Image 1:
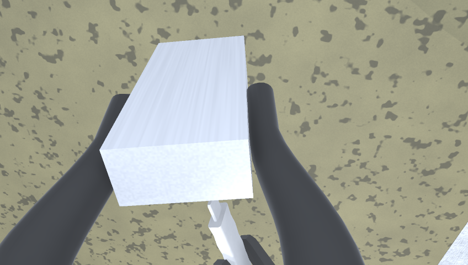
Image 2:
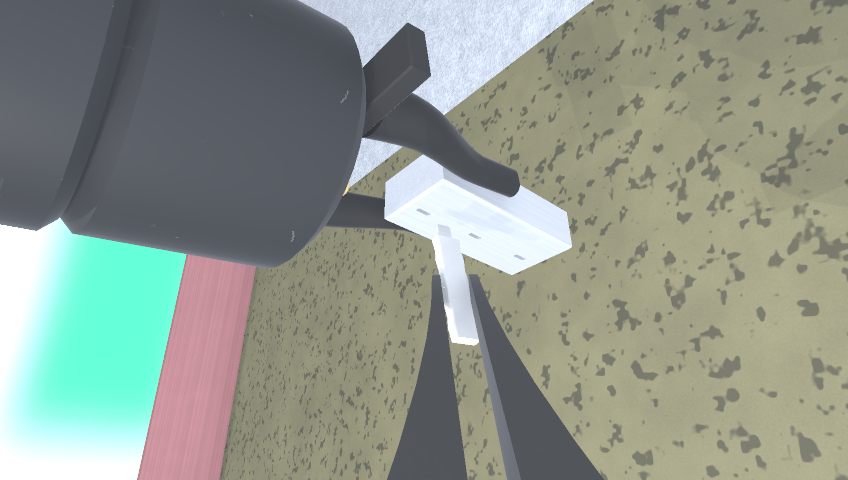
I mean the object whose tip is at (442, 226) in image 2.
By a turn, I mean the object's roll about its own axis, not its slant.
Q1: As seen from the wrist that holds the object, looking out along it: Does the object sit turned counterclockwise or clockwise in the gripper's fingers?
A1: Clockwise

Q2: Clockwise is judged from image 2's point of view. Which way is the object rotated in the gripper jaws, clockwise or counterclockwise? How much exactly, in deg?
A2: 28° clockwise

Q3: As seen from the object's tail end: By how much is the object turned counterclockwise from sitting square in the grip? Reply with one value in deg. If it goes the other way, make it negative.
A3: -28

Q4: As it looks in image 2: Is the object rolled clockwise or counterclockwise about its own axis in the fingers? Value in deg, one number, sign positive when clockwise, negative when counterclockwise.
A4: 28
